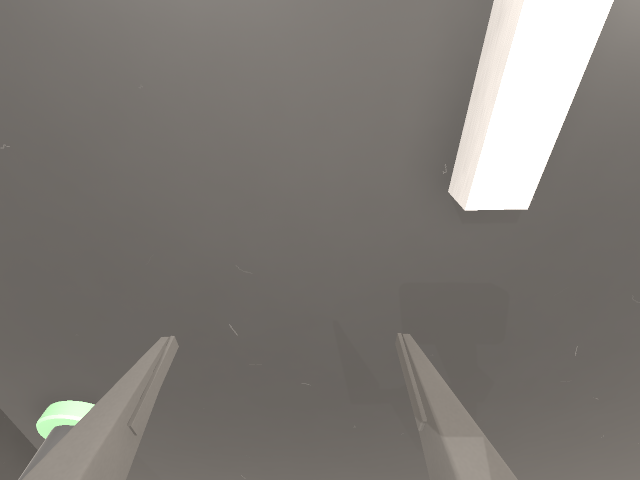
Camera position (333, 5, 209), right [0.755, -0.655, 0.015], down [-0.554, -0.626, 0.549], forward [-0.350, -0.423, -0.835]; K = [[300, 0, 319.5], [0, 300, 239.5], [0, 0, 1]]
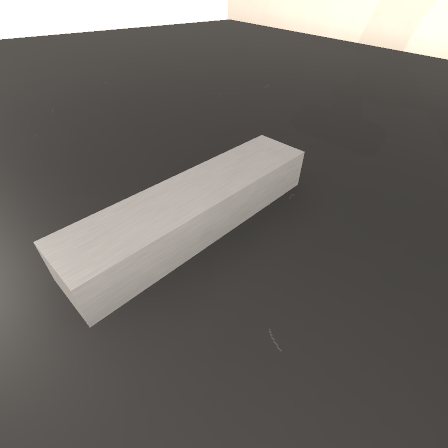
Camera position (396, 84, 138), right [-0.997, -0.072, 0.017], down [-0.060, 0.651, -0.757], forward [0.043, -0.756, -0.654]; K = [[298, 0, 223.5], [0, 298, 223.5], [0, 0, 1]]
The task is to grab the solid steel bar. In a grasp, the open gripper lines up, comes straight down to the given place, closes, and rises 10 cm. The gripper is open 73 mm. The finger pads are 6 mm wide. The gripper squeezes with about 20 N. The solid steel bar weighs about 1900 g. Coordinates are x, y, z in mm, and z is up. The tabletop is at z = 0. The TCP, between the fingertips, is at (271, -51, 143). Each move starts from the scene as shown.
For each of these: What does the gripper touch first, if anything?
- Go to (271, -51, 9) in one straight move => Nothing
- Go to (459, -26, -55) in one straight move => The solid steel bar
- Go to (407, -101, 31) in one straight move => Nothing
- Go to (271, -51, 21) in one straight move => Nothing
